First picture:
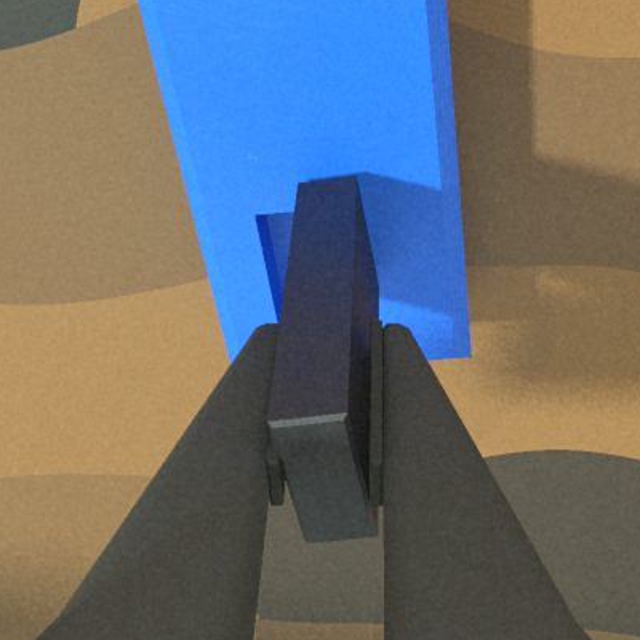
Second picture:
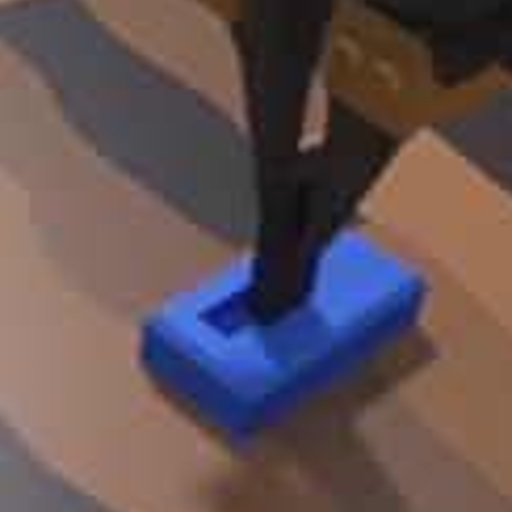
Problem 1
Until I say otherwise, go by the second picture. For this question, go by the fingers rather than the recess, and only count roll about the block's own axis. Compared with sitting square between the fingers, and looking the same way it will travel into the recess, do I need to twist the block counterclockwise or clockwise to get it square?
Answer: clockwise

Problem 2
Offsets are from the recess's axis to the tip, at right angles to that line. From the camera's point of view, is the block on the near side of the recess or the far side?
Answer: The far side.

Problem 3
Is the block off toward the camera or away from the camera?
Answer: away from the camera

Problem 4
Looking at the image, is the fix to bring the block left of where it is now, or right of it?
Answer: The fix is to bring it left.

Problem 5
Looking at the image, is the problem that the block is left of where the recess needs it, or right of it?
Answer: It's right of it.

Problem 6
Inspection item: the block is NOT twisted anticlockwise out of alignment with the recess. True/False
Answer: False

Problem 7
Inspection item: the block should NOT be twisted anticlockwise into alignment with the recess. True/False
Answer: True

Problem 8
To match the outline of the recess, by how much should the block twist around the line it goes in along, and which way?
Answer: Clockwise, 3°.
